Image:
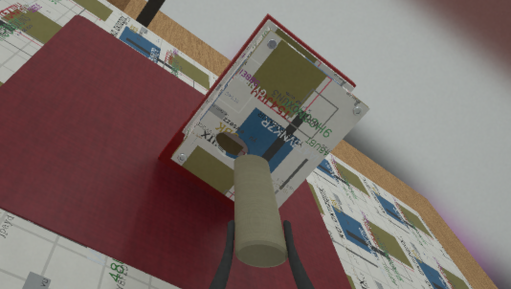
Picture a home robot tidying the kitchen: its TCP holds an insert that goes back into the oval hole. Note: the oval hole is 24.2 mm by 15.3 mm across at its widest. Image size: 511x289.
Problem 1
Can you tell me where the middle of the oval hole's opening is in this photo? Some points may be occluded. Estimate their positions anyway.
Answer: (231, 146)
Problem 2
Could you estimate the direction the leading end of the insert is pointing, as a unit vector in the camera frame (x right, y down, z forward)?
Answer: [-0.04, -0.29, 0.96]
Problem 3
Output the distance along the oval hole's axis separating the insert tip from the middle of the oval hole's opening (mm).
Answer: 20.2
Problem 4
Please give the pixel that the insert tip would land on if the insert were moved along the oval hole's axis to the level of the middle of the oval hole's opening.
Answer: (251, 149)
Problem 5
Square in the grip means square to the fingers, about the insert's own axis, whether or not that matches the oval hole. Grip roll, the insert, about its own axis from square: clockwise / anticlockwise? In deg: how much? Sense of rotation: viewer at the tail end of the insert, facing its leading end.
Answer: 8 degrees clockwise
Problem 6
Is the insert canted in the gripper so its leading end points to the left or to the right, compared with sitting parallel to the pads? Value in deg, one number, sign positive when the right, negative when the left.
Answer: -2
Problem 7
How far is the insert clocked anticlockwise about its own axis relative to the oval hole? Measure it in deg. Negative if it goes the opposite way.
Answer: 29
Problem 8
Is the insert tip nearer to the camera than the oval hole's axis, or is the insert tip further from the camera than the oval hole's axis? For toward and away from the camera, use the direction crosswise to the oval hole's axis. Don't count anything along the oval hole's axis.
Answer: further
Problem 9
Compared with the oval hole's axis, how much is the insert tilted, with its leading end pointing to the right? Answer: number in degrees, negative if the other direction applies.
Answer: -3
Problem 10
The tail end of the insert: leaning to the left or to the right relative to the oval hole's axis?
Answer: right
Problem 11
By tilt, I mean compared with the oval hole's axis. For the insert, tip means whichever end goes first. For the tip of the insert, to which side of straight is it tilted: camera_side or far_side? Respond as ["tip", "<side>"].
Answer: ["tip", "far_side"]
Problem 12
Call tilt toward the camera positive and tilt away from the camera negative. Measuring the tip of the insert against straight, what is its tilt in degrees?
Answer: -4°
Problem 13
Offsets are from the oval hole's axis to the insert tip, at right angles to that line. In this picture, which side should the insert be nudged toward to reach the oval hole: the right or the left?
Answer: It should be nudged toward the left.
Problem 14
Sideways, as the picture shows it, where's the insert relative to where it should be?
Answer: Too far right
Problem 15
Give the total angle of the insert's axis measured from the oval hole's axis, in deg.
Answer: 5
